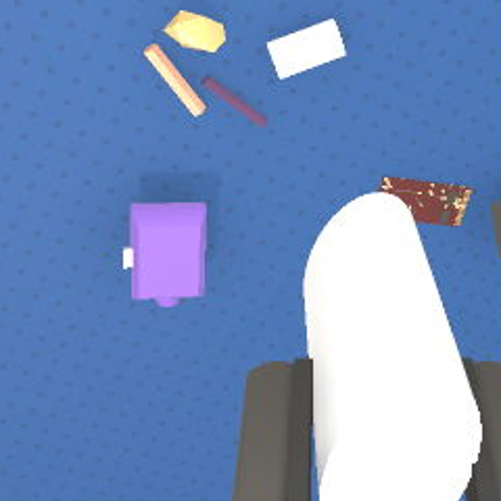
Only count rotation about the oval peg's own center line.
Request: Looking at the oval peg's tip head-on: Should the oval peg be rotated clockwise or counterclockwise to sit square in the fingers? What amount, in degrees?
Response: Clockwise, 20°
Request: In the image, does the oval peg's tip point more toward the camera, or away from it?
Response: Away
